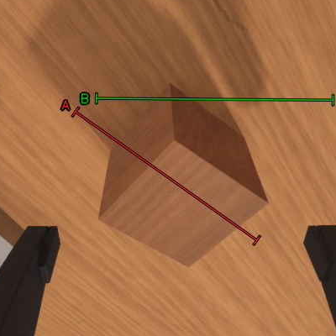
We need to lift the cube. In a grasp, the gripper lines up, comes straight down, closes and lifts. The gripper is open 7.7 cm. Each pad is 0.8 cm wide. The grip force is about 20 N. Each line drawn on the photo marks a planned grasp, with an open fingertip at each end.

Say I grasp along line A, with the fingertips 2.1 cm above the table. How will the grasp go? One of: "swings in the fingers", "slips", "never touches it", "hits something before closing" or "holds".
holds
